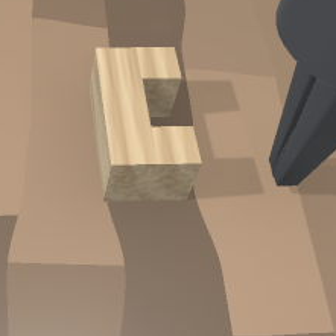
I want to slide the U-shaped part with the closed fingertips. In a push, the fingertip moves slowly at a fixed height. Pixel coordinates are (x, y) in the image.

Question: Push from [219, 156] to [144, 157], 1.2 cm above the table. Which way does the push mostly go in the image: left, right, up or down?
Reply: left

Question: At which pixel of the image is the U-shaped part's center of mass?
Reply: [134, 121]

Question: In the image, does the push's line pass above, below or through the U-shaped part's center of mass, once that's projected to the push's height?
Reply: Below it

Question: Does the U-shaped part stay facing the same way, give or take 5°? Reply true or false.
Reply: false
